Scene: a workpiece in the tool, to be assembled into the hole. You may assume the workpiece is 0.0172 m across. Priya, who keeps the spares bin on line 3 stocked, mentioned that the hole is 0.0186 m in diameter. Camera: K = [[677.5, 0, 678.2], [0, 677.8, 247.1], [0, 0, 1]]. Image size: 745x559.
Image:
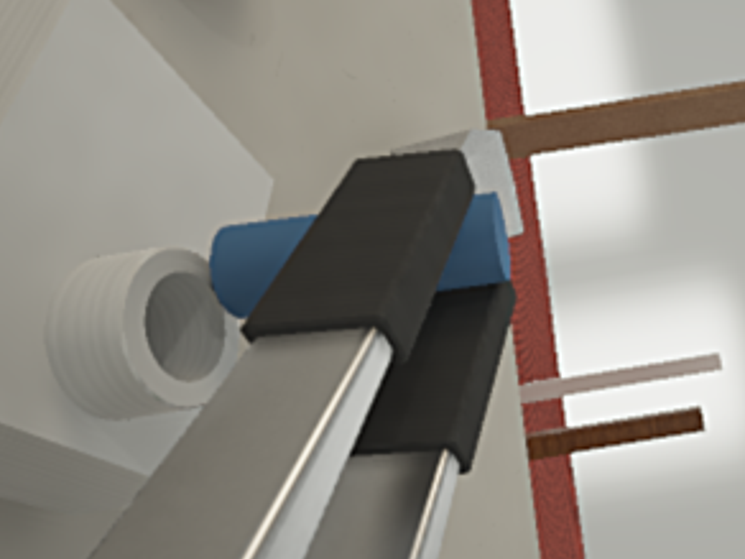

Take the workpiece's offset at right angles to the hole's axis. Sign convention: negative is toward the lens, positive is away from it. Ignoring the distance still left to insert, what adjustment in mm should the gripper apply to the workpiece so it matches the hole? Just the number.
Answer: -10.4
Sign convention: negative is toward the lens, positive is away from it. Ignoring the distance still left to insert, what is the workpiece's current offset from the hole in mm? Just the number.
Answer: 10.4
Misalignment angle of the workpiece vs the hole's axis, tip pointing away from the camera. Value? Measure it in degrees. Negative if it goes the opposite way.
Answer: -6
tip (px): [236, 272]
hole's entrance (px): [188, 326]
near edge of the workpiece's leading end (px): [210, 274]
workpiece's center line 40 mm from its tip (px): [462, 241]
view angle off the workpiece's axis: 64°
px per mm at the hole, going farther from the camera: 4.3
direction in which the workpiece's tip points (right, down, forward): [-0.98, 0.14, -0.13]
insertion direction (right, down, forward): [-0.99, 0.16, -0.02]
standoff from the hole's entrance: 3.0 mm
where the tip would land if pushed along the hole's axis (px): [220, 274]
